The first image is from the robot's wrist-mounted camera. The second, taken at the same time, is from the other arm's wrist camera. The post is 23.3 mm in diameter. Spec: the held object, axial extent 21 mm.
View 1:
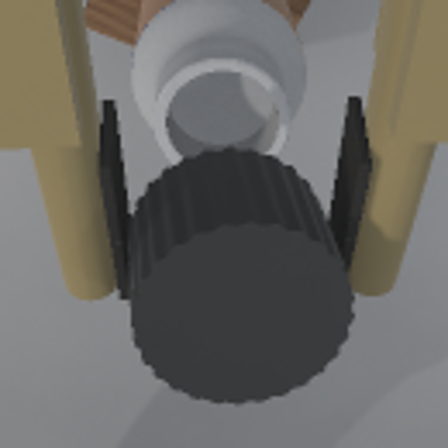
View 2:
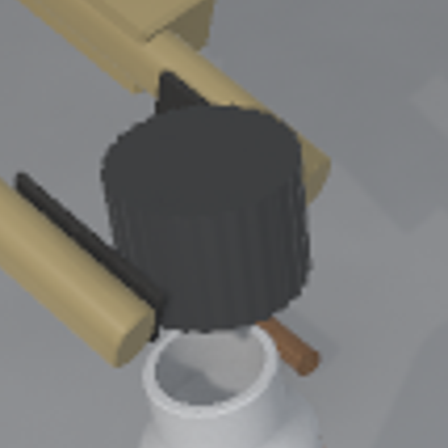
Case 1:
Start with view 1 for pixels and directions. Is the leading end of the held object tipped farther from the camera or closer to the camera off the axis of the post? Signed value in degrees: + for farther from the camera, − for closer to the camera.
0
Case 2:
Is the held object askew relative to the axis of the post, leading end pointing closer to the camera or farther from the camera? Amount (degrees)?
0°
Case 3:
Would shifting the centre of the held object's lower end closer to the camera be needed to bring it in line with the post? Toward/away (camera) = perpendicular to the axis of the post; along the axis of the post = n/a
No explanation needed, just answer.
Yes
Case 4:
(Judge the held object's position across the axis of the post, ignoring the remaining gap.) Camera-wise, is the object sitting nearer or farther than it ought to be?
farther
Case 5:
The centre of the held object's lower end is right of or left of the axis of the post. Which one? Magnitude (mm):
Left, 0.6 mm
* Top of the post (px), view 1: [222, 122]
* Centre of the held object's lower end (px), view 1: [226, 236]
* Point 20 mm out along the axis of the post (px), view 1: [226, 177]
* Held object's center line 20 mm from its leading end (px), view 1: [243, 315]
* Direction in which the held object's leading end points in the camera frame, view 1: [-0.06, -0.67, 0.74]
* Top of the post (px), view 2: [210, 363]
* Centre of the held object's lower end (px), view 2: [217, 270]
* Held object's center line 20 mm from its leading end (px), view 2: [202, 164]
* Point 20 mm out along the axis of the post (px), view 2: [189, 276]
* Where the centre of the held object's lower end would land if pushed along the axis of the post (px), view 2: [241, 381]
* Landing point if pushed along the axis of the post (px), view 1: [221, 161]
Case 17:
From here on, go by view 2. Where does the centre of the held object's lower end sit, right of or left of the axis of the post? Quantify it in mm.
Right, 4.4 mm
